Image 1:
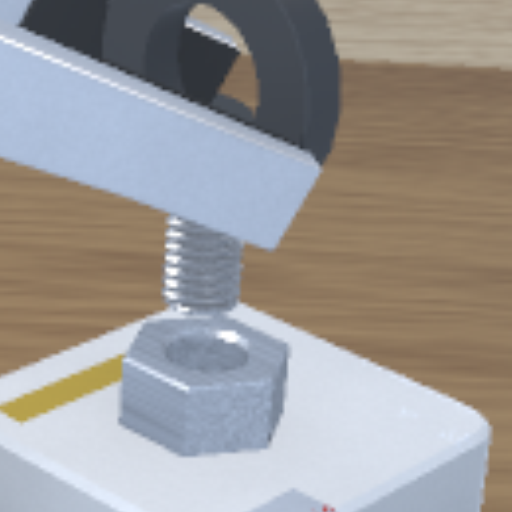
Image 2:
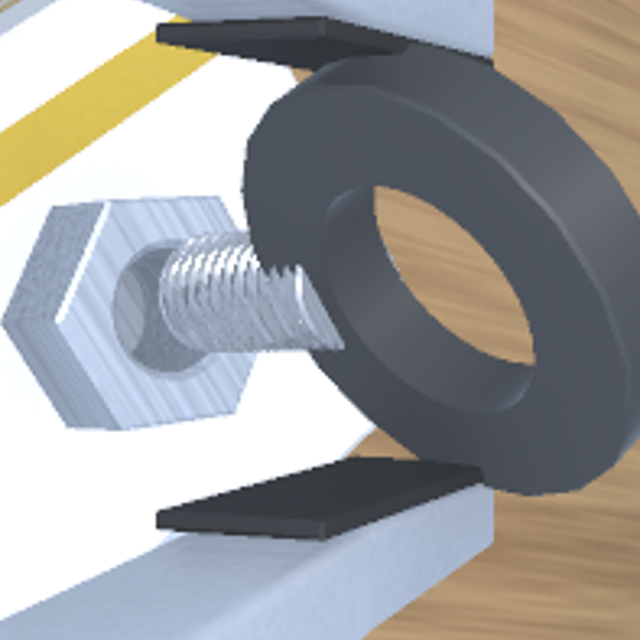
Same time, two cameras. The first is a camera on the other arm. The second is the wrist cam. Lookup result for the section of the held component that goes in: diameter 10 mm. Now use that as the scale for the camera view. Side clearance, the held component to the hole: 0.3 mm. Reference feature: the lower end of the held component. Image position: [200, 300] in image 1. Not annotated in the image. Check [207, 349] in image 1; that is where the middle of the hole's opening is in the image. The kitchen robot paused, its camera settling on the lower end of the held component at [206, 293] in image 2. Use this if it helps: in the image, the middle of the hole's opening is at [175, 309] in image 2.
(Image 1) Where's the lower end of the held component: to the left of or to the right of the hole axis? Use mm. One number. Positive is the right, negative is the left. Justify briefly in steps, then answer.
Tip at [200, 300], hole at [207, 349]
Gap along the axis ≈ 6.4 mm
Pushed straight in, it lands at [197, 345]
Its miss has a component of 10.5 px to the left
Scale that way ≈ 7.91 px/mm
Offset = 10.5 / 7.91 = 1.3 mm
So: -1.3
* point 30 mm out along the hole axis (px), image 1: [224, 128]
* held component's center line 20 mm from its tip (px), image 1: [211, 152]
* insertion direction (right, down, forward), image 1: [-0.07, 0.93, 0.37]
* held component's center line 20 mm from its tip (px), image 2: [359, 284]
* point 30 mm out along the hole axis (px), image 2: [402, 300]
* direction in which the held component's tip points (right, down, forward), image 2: [-0.71, 0.06, 0.70]
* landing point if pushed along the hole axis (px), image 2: [164, 295]
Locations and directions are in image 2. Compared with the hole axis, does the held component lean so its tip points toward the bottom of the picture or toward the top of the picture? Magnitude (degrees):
0 degrees
